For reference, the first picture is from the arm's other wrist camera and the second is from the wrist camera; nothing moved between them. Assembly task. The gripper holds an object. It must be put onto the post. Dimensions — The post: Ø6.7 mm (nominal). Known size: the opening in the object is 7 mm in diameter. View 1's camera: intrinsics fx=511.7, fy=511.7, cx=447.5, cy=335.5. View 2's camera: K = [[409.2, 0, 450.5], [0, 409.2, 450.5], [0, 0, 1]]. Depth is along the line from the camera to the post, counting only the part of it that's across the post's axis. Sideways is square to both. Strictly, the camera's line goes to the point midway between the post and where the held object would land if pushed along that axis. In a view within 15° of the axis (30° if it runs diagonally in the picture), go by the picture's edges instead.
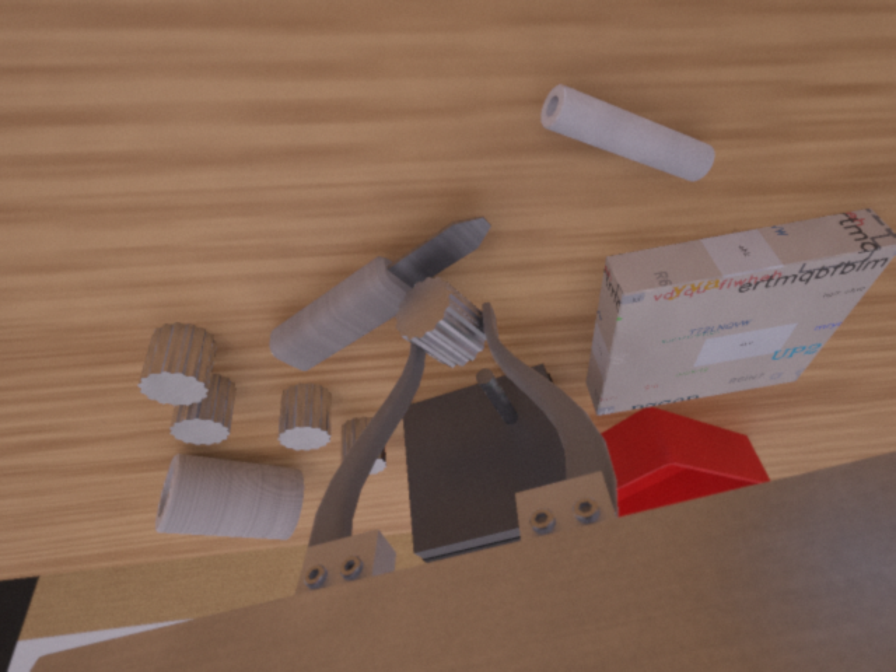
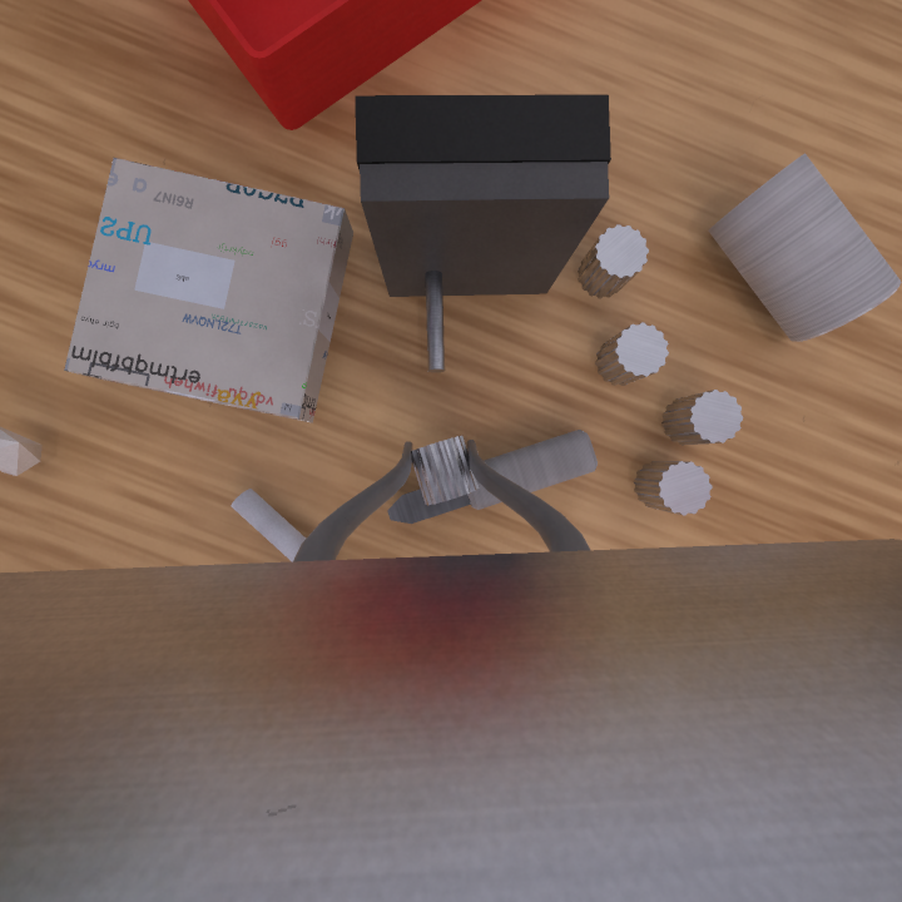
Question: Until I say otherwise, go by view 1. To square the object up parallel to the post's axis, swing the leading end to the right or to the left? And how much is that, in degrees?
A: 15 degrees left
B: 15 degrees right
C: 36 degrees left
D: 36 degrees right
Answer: A
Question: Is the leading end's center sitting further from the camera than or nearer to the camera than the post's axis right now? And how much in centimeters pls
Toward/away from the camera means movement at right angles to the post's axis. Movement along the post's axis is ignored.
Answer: 0.15 cm nearer
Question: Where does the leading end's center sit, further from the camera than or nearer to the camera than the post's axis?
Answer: Nearer
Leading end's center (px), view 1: (462, 337)
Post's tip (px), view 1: (484, 376)
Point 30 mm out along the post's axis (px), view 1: (457, 333)
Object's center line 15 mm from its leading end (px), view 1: (434, 316)
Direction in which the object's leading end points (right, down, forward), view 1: [0.59, 0.43, 0.68]
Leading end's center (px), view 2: (435, 443)
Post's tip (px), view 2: (436, 370)
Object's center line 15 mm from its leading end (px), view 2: (447, 480)
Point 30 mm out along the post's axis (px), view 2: (439, 447)
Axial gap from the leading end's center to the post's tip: 2.87 cm
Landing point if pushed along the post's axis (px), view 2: (433, 370)
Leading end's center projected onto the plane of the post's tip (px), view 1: (487, 377)
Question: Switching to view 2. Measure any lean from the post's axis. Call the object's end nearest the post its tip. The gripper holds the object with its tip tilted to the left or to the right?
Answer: The tip is tilted to the left.
